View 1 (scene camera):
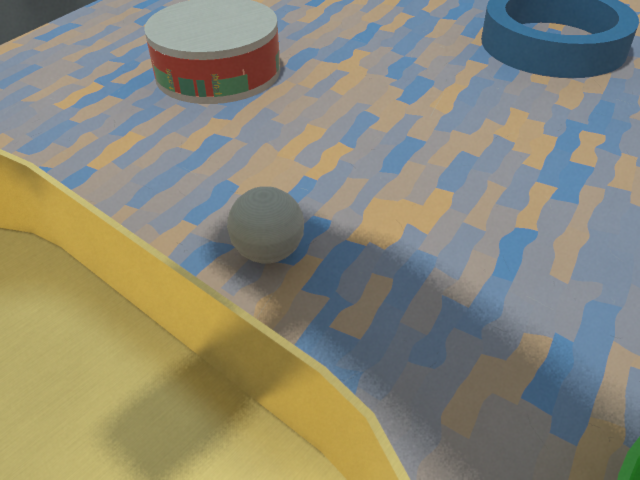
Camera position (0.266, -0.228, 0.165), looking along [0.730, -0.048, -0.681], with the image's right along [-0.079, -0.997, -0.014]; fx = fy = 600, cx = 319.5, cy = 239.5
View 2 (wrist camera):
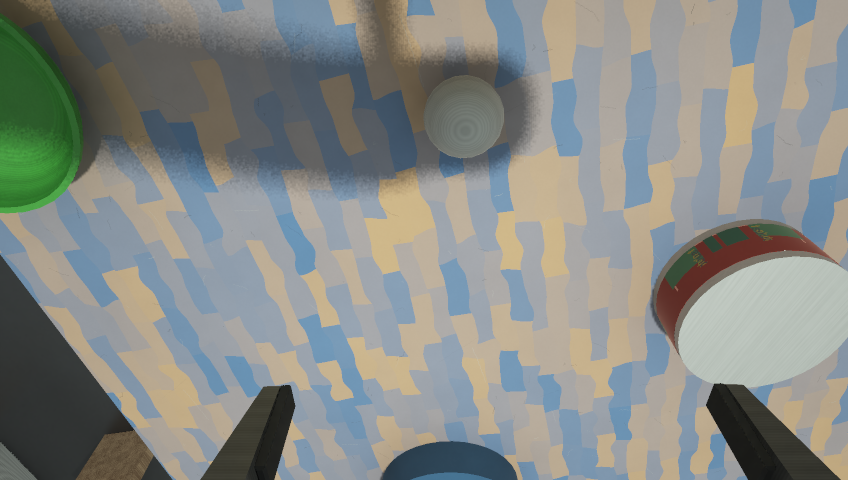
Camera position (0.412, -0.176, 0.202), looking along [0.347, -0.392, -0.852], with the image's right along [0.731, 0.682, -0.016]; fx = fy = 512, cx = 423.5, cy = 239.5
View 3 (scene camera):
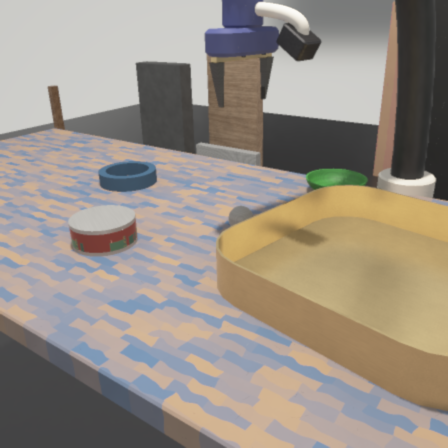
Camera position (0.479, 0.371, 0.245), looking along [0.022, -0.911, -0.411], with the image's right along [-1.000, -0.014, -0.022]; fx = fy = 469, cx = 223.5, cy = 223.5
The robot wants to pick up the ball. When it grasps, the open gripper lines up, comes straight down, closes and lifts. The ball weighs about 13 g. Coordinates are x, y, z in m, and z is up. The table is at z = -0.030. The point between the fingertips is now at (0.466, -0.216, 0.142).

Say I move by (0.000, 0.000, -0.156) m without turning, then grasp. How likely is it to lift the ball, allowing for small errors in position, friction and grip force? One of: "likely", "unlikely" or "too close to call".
likely

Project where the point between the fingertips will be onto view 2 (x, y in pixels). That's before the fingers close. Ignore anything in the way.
(458, 108)

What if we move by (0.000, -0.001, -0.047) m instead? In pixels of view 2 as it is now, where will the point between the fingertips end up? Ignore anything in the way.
(475, 247)

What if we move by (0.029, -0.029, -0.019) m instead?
(481, 451)
